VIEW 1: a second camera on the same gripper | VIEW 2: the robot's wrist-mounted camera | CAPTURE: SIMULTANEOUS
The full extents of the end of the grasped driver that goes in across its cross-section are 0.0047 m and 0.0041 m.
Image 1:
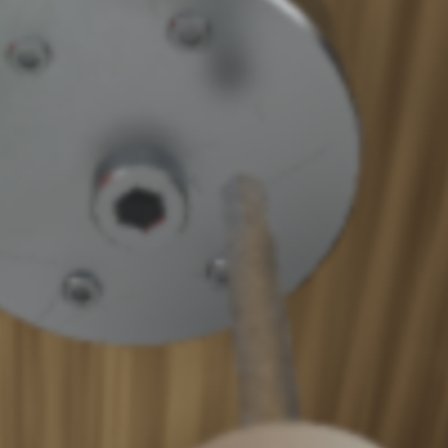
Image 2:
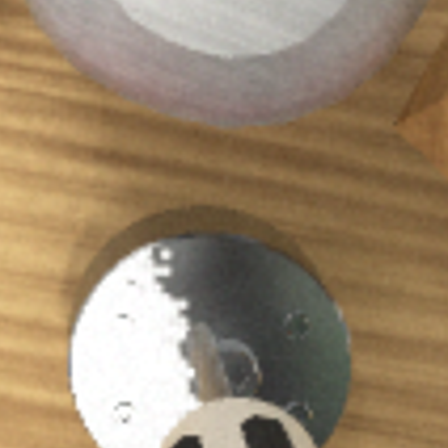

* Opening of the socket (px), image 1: (140, 210)
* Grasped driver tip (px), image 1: (243, 191)
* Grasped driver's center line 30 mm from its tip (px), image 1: (267, 386)
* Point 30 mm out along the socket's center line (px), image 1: (140, 388)
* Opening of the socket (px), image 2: (229, 378)
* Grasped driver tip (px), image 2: (198, 335)
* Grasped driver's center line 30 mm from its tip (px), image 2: (220, 416)
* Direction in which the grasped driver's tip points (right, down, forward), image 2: [0.07, -0.14, 0.99]
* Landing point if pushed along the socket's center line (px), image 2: (194, 316)
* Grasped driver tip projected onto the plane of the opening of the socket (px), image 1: (239, 151)

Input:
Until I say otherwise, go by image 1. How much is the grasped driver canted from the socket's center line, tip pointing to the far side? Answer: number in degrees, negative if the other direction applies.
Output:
-1

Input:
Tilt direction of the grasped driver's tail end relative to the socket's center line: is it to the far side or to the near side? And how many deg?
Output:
Far side, 1°

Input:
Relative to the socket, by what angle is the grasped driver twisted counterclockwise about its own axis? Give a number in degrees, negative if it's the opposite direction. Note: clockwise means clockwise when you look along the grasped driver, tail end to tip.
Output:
+9

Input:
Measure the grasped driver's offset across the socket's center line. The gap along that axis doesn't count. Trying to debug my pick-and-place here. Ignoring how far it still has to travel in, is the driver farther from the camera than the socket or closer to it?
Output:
Closer

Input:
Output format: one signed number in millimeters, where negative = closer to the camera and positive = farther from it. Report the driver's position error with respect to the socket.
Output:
-6.4

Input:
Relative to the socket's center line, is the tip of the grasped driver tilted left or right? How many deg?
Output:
0°

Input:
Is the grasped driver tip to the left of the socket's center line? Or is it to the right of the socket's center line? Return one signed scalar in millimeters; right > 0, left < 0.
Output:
+10.2

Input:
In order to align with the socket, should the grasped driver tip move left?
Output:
Yes

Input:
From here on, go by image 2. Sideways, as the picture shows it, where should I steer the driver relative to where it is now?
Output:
Further right

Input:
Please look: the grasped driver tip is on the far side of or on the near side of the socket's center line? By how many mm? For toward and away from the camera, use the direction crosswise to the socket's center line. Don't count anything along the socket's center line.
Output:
Near side, 11.7 mm

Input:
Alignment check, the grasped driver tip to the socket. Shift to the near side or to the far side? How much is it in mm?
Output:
Far side, 11.7 mm
